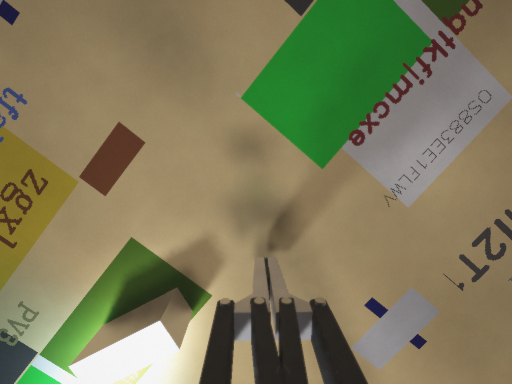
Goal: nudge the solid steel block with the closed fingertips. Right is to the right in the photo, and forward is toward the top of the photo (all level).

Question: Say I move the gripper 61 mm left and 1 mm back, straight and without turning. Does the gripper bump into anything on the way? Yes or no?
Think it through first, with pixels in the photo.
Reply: Path of the gripper's tip: [265, 267] to [171, 269]
Height above the table: 11 mm to 11 mm
Nothing is in the way.
Answer: No

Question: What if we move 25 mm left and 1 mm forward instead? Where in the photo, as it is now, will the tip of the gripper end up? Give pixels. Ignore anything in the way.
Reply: [227, 266]
